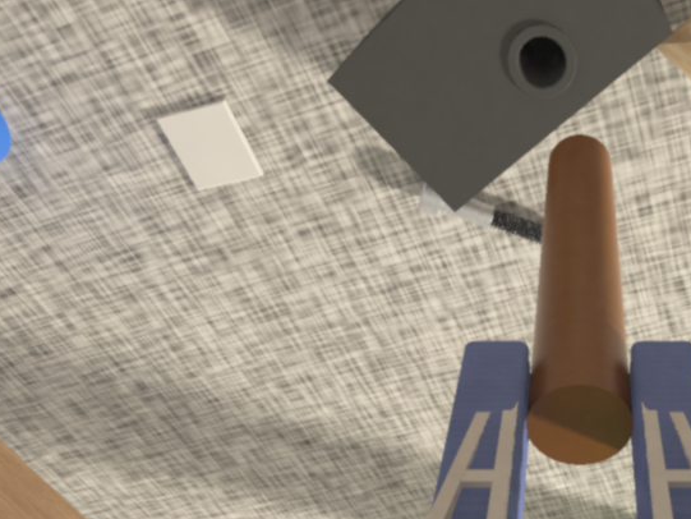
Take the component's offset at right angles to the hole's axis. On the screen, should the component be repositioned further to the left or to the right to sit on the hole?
It should be repositioned further to the left.
